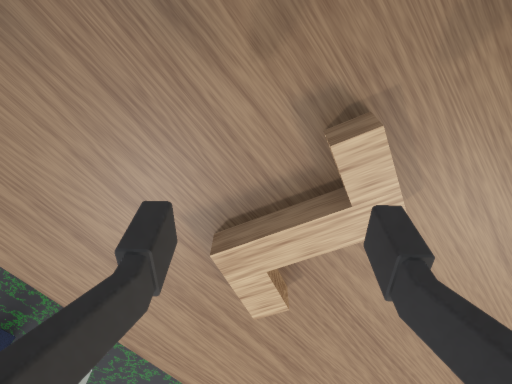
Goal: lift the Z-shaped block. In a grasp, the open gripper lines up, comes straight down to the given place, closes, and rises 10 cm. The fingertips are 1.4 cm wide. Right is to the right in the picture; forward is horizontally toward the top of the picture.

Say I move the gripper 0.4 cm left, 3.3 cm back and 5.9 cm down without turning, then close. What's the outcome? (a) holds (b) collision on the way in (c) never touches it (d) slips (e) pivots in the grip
b
